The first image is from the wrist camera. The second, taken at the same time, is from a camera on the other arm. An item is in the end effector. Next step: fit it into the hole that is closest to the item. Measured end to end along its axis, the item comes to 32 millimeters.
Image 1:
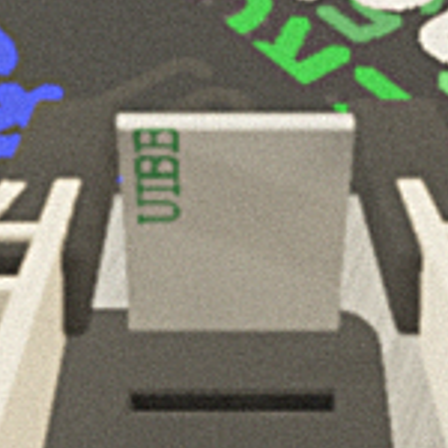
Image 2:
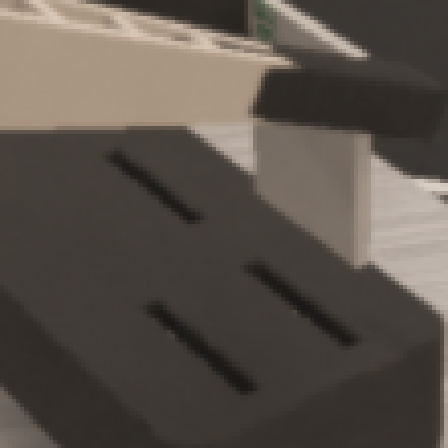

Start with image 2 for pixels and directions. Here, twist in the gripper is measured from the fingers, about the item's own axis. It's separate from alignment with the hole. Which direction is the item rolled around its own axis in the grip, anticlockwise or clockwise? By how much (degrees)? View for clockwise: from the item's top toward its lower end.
0 deg
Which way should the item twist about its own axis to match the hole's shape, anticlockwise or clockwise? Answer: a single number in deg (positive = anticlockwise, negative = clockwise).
0
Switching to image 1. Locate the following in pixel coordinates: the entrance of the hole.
(233, 400)
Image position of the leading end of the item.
(233, 324)
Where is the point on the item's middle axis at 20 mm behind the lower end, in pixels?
(234, 203)
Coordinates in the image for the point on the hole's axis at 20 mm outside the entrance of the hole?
(234, 290)
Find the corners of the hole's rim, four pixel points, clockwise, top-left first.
(131, 391), (334, 391), (336, 409), (130, 409)
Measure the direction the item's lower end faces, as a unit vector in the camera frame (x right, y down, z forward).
[0.00, 0.80, 0.61]
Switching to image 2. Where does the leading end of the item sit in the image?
(310, 227)
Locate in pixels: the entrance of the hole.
(300, 301)
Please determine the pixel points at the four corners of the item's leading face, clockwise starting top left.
(254, 193), (267, 188), (369, 264), (357, 269)
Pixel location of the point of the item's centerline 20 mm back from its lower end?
(308, 102)
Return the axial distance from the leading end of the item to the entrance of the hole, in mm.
11.7
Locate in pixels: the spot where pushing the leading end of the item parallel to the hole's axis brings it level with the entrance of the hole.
(311, 296)
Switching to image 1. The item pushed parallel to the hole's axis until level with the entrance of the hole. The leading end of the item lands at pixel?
(232, 386)
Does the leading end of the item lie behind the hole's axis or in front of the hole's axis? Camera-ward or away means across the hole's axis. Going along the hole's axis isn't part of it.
Behind
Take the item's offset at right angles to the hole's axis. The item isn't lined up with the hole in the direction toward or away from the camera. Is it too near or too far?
Too far
